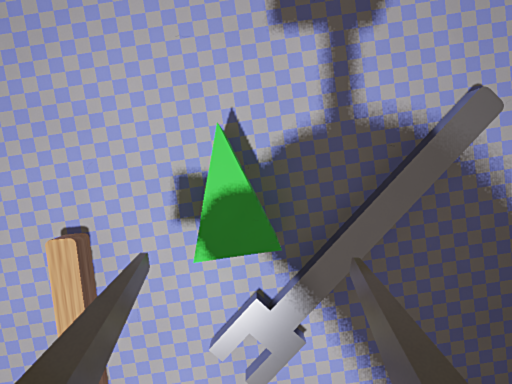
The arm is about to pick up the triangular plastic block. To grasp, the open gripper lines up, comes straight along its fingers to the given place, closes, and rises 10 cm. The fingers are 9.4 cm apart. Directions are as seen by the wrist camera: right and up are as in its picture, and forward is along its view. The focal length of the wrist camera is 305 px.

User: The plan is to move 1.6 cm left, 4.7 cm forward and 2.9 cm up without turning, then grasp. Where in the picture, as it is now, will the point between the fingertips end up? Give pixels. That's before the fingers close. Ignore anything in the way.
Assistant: (225, 197)

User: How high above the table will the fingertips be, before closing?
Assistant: 2.3 cm

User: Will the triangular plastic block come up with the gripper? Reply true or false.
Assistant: true

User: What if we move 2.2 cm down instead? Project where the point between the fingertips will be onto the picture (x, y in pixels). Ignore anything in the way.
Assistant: (250, 308)

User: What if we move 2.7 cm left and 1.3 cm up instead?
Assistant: (191, 233)

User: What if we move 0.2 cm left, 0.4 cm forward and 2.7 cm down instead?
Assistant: (247, 315)

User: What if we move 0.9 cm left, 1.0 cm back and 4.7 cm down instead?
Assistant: (229, 376)

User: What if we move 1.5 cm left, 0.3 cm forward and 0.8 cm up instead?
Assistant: (217, 243)

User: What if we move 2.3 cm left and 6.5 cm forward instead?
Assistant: (218, 240)
